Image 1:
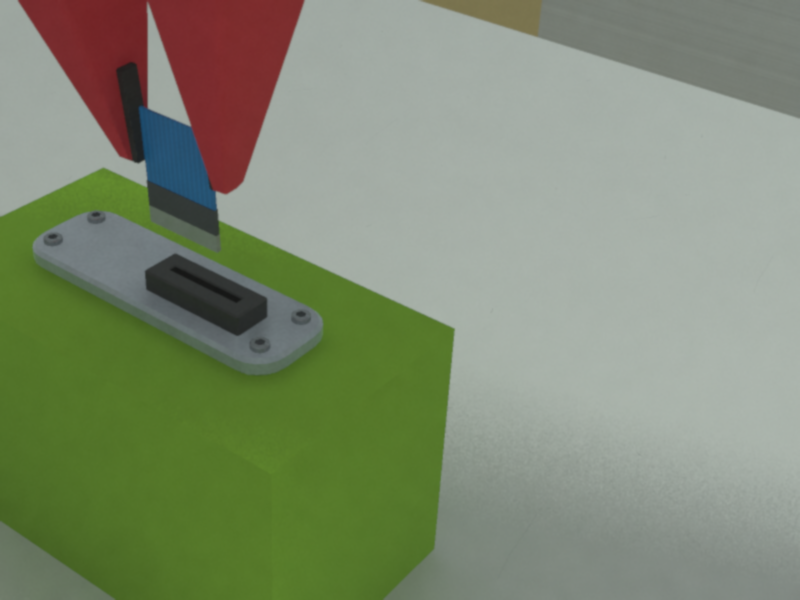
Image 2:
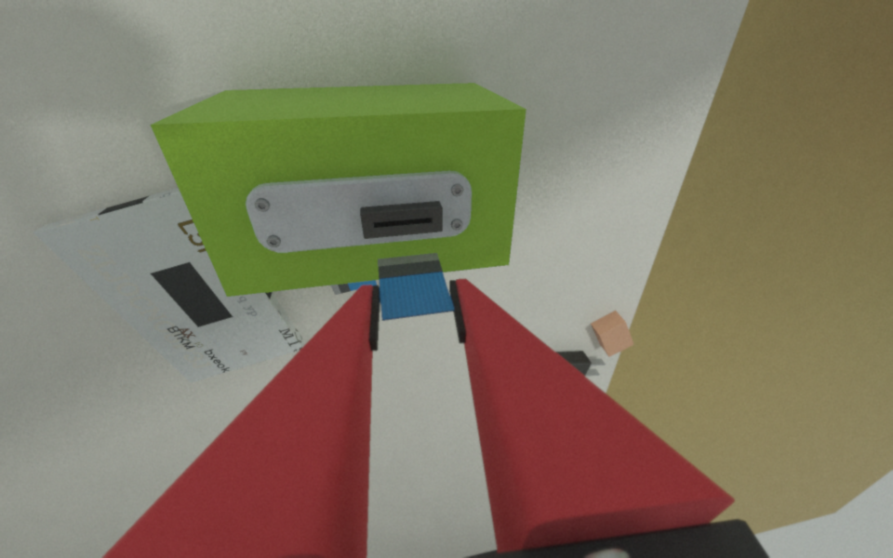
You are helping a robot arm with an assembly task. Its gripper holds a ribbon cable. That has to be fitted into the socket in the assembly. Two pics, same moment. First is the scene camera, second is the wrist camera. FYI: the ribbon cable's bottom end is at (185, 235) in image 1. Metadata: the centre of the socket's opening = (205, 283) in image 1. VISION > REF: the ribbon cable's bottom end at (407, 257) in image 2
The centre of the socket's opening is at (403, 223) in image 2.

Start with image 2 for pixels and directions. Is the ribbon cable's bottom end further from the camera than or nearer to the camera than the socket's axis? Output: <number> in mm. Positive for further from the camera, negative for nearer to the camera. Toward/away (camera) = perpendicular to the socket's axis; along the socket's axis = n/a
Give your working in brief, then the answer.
Image 2: leading end at (407, 257), socket at (403, 223)
Image 1: leading end at (185, 235), socket at (205, 283)
Let g be the gap along the axis, d the offset away from image 2's camera, and s the offset to the right in image 2
s ≈ -0.7 mm
In image 2 it looks 10.7 mm out along the axis: 0.44 g + 0.9 d + 0.01 s = 10.7
In image 1 it looks 10.0 mm out along the axis: 0.83 g - 0.43 d - 0.35 s = 10.0
Solving: g = 14.3 mm, d = 4.9 mm
Answer: 4.9
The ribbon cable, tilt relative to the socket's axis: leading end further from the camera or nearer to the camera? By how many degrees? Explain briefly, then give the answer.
If it were straight, the ribbon cable would be seen about 32° from end-on
It's seen about 35° from end-on
Its back end leans 35 - 32 = 3° further from the camera, so its leading end points nearer to the camera
Answer: 3° nearer
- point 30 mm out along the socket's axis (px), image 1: (199, 159)
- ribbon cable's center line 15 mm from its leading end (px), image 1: (179, 173)
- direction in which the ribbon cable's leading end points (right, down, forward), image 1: [-0.02, 0.80, 0.60]
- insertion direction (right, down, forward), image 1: [-0.05, 0.82, 0.56]
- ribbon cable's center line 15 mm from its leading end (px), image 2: (413, 286)
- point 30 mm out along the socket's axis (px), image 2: (412, 271)
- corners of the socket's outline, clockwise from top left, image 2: (373, 223), (431, 218), (431, 223), (374, 228)
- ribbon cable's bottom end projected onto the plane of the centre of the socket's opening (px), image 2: (403, 236)
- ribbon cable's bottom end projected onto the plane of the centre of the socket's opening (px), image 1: (188, 292)
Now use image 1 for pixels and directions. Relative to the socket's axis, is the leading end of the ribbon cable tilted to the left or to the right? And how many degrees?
2° right
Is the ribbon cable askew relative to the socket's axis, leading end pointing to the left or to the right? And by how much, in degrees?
2° right
